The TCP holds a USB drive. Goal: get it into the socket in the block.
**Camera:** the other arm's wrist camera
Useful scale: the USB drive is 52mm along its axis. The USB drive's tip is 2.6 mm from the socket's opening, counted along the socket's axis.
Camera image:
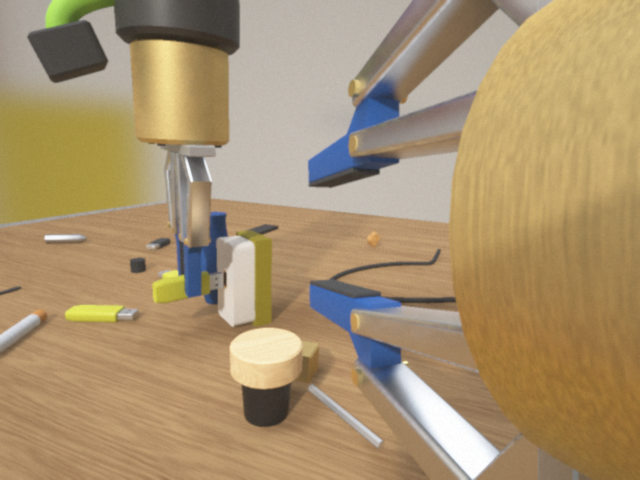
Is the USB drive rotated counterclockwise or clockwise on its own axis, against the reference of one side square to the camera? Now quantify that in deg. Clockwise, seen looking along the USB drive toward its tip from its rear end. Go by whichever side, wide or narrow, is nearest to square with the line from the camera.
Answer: Hard to tell from this view: probably between 31° clockwise and 0°. A closer look or another angle would help.

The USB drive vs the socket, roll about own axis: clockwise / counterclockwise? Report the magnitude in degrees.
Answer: Hard to tell from this view: somewhere between 5° clockwise and 26° counterclockwise. I'd look again from closer, or from another side.

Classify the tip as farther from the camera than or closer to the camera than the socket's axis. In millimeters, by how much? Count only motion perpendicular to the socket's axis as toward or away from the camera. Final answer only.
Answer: Farther, 0.2 mm

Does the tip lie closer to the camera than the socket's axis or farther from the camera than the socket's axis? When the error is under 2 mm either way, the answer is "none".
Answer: none

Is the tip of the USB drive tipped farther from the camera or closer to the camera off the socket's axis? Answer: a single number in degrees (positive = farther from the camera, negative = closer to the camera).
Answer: 4

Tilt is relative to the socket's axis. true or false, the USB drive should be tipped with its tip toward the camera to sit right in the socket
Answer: true
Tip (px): (222, 279)
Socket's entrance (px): (225, 279)
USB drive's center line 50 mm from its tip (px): (157, 292)
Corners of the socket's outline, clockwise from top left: (223, 270), (226, 272), (226, 287), (224, 285)
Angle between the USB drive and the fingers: 90°
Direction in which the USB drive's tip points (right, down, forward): [0.76, -0.12, 0.63]
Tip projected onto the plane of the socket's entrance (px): (225, 279)
